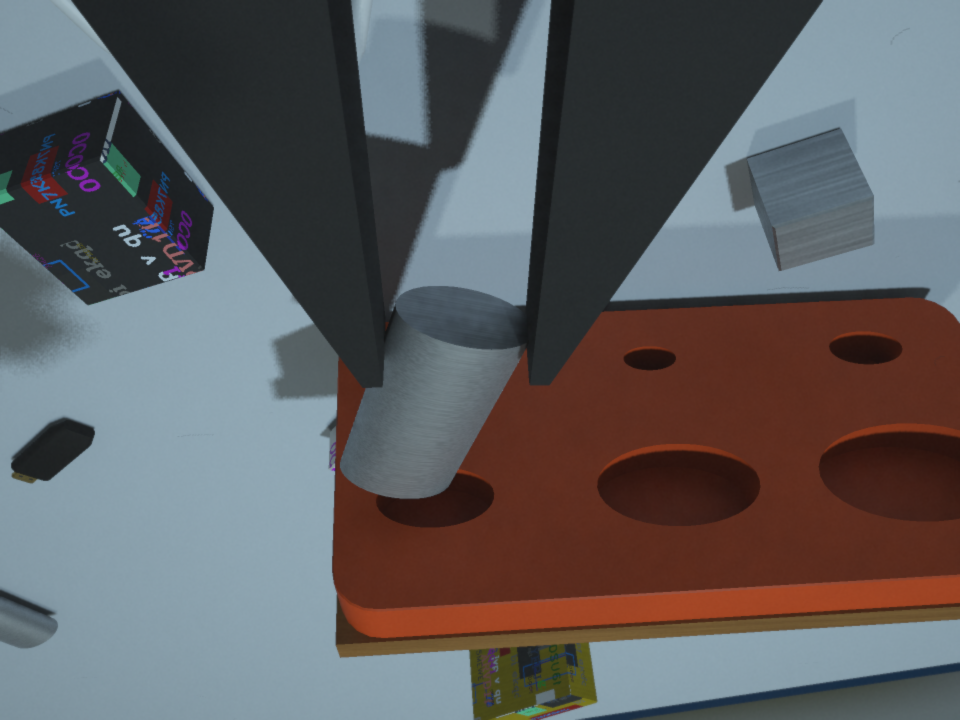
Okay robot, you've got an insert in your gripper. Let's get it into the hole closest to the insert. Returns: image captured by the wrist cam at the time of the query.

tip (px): (396, 470)
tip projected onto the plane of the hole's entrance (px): (399, 490)
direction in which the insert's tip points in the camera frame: [-0.29, 0.58, 0.76]
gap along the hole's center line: 10 mm

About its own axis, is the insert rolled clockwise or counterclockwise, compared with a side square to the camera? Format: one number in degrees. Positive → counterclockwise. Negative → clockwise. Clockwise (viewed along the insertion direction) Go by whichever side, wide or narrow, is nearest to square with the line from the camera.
20

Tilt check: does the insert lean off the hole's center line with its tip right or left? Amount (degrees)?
left, 16 deg

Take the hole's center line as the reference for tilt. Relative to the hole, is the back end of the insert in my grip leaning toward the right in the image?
Yes
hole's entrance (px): (435, 496)

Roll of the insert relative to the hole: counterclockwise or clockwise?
clockwise

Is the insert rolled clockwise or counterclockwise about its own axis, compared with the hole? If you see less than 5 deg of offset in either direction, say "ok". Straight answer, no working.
ok

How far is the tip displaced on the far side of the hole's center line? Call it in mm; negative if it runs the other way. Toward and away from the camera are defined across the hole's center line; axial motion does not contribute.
3

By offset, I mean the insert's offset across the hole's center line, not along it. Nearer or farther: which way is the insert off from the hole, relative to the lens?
Farther
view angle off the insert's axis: 32 deg
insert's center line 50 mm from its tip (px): (452, 348)
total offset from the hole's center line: 9 mm
